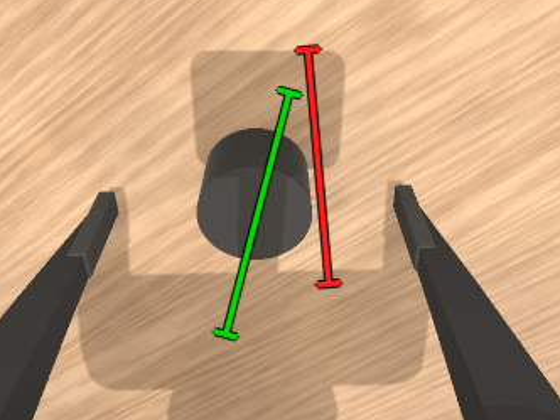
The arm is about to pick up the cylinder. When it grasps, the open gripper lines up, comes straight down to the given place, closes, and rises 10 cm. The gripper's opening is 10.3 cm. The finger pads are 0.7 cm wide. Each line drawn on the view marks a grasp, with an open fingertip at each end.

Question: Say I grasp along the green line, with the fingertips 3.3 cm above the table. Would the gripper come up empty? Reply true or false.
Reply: true
